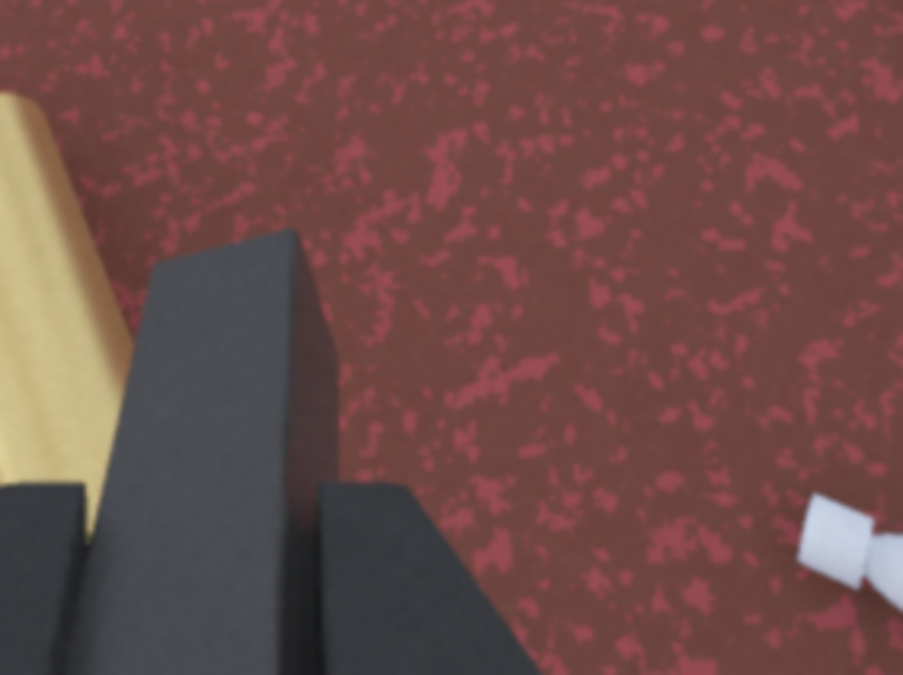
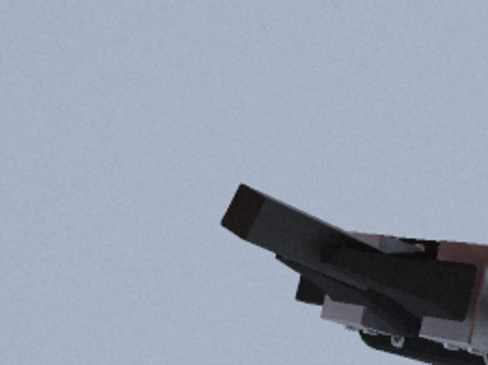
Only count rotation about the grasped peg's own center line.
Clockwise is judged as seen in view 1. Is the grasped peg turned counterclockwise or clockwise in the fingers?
Counterclockwise

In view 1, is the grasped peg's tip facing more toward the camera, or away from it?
Away
